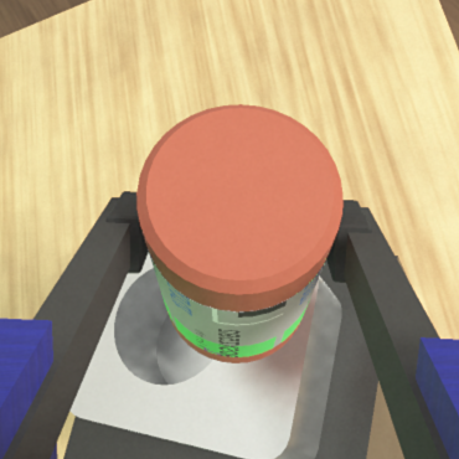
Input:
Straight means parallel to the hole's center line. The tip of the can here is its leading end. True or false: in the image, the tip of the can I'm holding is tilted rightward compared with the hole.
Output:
False
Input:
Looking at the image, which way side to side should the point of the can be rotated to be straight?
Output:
Right
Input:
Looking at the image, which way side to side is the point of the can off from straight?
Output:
Left
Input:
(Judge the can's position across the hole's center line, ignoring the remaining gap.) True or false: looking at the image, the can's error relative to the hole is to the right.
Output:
True
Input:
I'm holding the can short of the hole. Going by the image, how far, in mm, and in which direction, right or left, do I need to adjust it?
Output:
30 mm, left
